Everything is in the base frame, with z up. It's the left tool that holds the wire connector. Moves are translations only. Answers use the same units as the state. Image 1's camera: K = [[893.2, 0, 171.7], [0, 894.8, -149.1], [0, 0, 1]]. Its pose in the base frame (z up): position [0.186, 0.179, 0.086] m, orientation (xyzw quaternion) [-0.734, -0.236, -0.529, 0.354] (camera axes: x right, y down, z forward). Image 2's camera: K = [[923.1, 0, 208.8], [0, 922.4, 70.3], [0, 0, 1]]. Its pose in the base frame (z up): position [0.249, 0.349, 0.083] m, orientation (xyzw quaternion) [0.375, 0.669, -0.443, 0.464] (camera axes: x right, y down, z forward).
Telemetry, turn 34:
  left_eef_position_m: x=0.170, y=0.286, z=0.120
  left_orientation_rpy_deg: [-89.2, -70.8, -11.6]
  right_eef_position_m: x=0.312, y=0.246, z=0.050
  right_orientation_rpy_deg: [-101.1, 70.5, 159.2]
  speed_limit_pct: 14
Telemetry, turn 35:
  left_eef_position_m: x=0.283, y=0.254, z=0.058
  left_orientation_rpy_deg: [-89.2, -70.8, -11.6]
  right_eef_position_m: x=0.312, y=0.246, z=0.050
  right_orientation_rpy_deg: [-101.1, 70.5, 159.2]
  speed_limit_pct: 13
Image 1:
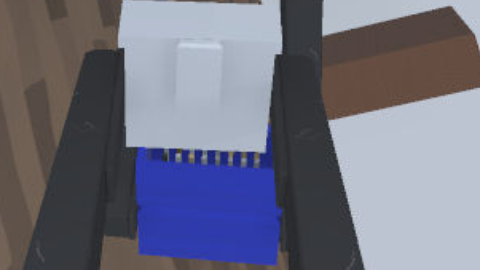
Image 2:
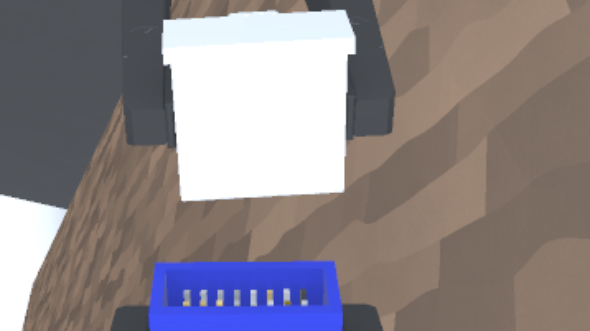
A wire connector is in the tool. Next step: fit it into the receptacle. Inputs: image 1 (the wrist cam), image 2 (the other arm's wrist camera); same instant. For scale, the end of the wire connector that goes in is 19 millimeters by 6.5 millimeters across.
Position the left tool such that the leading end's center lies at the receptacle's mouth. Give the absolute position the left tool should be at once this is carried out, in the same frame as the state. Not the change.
x=0.294, y=0.259, z=0.057
